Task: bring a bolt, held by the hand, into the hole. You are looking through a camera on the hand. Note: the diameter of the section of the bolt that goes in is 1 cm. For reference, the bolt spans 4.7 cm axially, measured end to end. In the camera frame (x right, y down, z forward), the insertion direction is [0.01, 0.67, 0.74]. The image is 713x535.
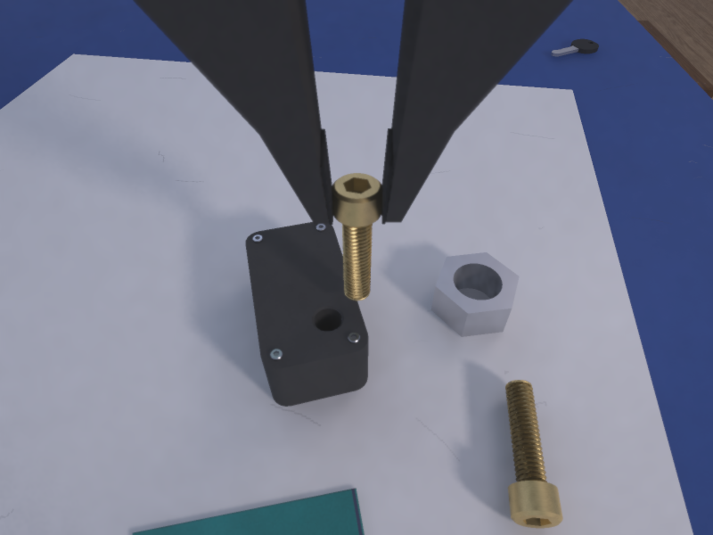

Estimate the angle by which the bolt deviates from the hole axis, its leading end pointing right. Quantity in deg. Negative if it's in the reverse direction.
-1

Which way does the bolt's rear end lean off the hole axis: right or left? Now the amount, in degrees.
right, 1°

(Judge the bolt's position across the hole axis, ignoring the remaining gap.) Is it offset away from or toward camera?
Away

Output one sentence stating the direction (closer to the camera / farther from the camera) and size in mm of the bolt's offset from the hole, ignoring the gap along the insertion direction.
The bolt is 6.5 mm farther from the camera.

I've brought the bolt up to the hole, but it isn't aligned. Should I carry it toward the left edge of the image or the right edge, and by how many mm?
The left edge, 11.4 mm

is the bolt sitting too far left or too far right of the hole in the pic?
too far right

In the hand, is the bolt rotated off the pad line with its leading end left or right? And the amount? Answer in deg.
0°

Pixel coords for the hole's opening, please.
[327, 318]

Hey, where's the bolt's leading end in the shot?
[357, 291]

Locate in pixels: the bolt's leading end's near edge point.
[358, 301]

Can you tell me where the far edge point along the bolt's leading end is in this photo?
[356, 282]

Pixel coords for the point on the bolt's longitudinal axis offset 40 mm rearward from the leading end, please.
[357, 204]

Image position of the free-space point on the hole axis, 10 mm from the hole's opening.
[326, 301]

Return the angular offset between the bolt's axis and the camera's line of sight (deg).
43°

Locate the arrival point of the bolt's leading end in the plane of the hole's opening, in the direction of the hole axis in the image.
[357, 303]

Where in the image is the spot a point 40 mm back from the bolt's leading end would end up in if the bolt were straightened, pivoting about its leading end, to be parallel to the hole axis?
[356, 209]

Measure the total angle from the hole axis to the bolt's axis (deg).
3°
